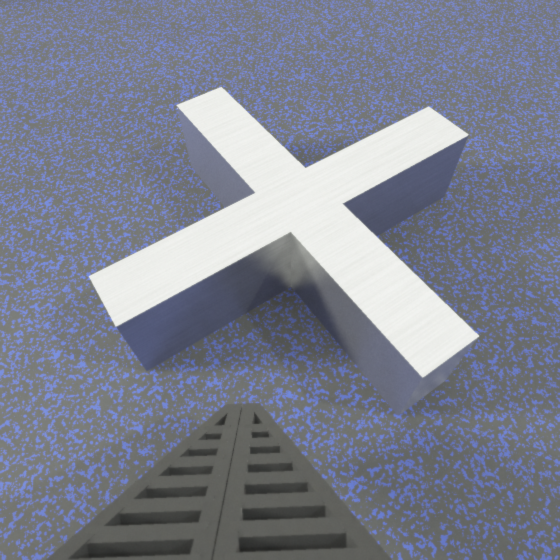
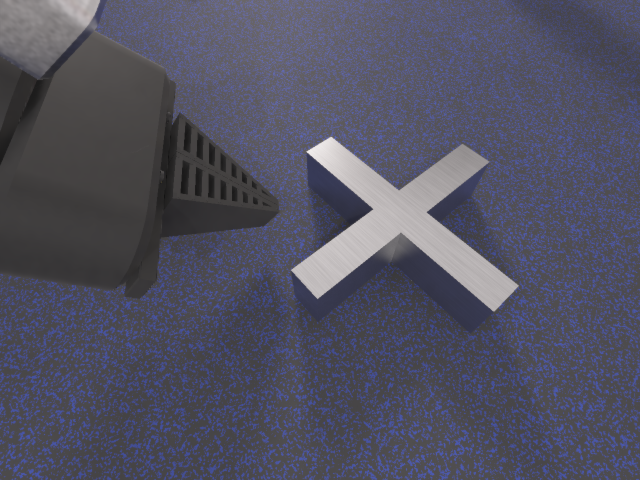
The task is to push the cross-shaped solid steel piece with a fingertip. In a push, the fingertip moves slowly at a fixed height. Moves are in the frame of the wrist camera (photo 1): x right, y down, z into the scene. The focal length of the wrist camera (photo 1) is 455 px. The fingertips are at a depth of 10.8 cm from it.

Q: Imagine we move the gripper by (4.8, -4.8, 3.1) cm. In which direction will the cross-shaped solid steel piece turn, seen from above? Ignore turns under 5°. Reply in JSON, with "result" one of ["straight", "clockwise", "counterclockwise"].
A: {"result": "counterclockwise"}

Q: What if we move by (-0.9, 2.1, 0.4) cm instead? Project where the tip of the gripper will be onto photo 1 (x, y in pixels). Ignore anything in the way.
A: (209, 509)

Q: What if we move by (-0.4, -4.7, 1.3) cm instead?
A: (233, 238)

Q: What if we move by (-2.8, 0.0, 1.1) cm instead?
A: (140, 417)

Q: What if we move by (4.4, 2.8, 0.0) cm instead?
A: (429, 545)

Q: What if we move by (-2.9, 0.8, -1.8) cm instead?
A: (90, 500)

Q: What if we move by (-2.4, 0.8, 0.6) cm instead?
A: (149, 453)
